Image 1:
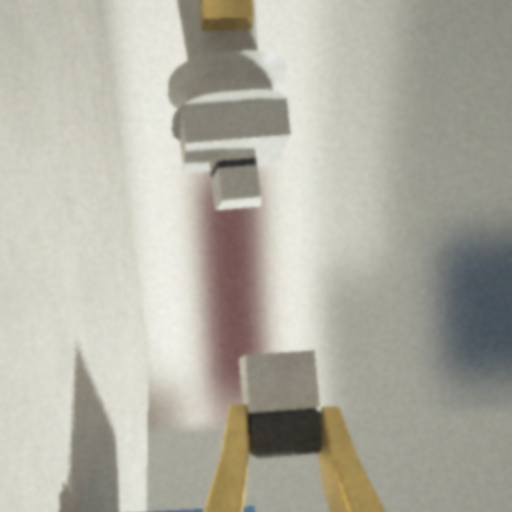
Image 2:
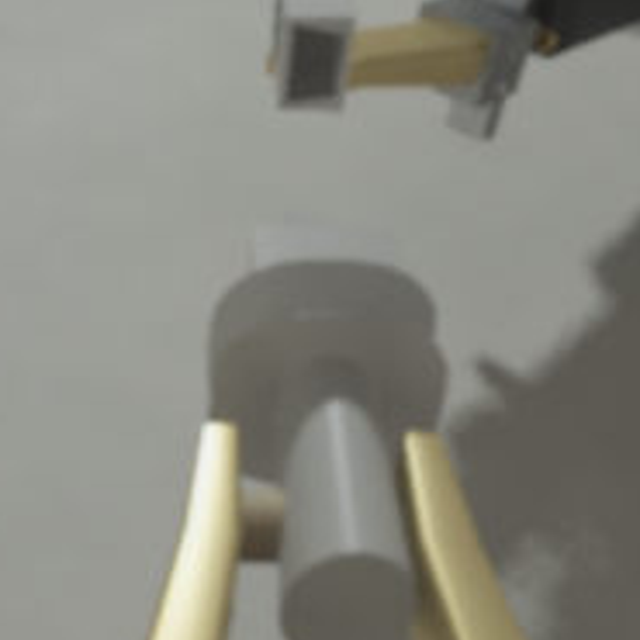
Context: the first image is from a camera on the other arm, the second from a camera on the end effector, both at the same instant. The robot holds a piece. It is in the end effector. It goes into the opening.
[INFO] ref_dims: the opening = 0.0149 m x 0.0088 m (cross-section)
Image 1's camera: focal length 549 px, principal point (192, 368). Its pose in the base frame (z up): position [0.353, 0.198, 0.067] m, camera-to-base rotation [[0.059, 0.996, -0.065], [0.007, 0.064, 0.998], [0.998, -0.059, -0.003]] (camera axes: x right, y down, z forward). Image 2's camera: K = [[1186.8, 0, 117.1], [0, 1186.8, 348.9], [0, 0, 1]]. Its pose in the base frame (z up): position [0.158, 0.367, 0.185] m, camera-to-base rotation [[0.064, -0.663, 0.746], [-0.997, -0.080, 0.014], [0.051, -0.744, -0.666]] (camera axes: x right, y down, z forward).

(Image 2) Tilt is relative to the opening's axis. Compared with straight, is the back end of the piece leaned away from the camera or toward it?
Away from the camera

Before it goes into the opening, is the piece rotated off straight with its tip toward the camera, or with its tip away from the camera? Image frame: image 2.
It's rotated with its tip toward the camera.

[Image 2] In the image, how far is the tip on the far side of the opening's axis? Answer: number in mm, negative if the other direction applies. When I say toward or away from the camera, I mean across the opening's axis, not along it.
4.9

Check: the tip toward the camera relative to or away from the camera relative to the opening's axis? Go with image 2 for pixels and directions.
away
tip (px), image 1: (239, 203)
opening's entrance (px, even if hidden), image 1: (275, 354)
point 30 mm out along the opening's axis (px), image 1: (265, 241)
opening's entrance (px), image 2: (315, 65)
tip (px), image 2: (306, 241)
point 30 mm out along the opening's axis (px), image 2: (326, 165)
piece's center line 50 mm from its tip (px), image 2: (336, 515)
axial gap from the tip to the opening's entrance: 41.8 mm
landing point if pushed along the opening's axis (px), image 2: (294, 93)
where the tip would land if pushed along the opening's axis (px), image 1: (252, 357)
